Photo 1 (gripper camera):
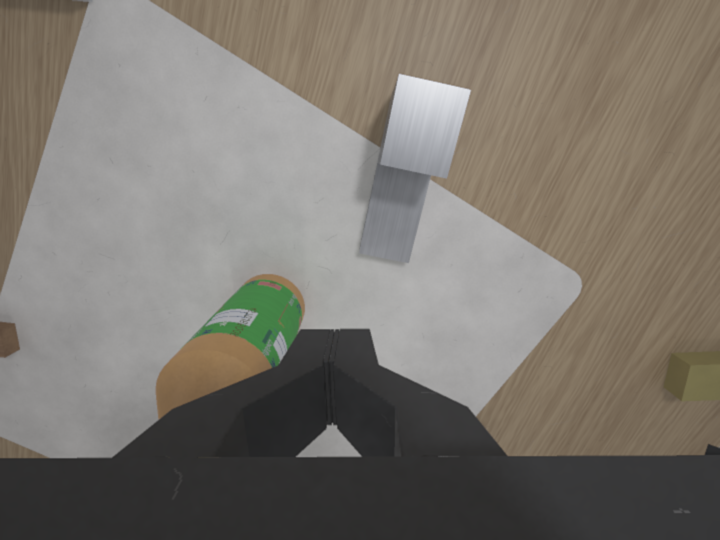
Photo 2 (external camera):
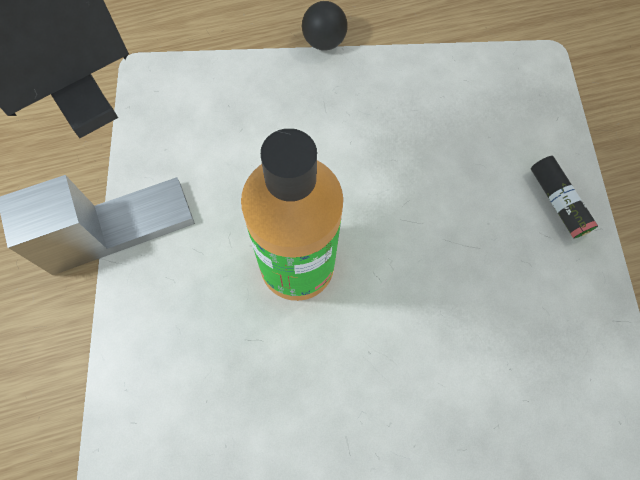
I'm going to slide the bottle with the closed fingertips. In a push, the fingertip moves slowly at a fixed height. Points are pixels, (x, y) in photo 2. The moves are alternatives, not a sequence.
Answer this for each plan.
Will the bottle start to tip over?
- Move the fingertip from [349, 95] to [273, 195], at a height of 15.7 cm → Yes
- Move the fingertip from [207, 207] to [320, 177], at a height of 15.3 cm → Yes
